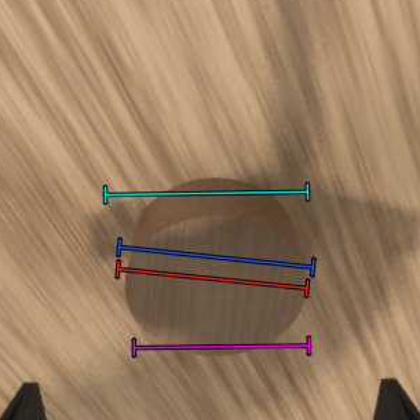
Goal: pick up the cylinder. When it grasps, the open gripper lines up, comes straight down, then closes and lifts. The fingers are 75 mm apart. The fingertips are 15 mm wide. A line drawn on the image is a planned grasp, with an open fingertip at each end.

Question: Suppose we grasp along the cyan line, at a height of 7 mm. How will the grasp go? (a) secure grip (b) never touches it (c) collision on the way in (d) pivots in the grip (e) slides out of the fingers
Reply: e
